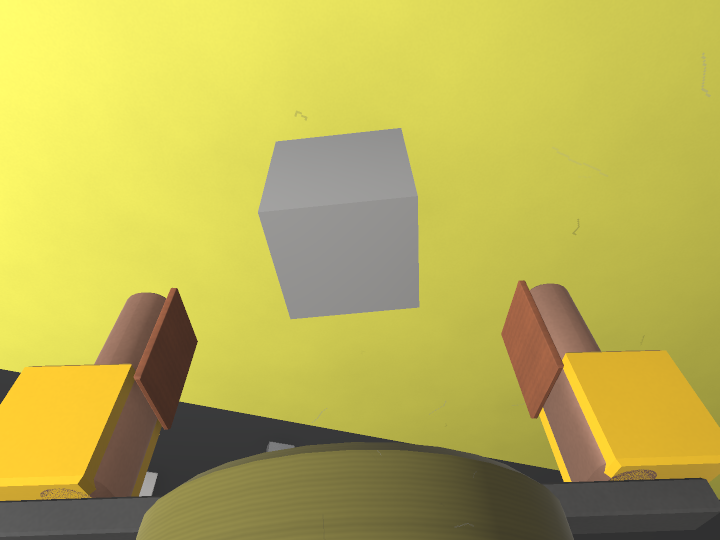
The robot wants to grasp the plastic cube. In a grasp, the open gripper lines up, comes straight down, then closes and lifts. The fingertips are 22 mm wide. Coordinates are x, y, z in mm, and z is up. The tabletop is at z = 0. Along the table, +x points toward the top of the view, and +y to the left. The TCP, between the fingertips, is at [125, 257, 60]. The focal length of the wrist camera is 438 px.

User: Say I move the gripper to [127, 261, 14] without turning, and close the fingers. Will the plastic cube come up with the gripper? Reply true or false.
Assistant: true

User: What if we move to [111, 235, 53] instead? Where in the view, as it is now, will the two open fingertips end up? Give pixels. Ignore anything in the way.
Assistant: [279, 327] and [563, 320]

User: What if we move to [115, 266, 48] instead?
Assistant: [179, 307] and [463, 300]
